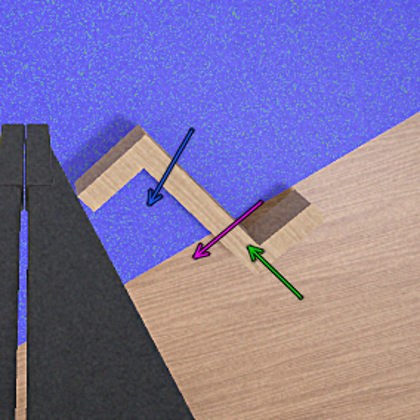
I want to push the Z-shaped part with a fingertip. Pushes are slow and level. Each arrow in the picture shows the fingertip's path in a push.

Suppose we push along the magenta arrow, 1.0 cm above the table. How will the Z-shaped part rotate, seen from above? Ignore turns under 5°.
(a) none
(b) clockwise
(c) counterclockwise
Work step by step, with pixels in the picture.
The push goes from [261, 202] to [195, 256].
In the picture, it goes mostly left.
The center of mass is at [197, 200].
The push's line passes below the center of mass.
Pushing left, below the center of mass, turns it clockwise.
Answer: b
